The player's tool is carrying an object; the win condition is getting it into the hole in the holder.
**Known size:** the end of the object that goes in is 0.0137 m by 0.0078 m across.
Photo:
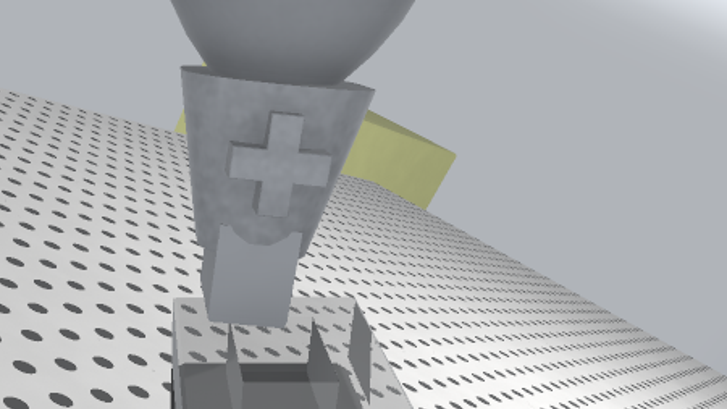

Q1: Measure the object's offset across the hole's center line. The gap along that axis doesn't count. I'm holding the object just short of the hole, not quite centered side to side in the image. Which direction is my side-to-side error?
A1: Leftward.

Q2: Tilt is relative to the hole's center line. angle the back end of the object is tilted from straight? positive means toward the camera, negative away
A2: -7.0°

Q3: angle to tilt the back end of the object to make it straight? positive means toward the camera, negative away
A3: +7.0°

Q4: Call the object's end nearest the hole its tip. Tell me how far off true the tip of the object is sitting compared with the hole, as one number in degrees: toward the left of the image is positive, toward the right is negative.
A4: 4.5°

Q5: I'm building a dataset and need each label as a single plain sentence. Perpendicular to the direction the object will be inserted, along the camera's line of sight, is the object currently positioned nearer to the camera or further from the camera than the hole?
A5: It is positioned further from the camera.
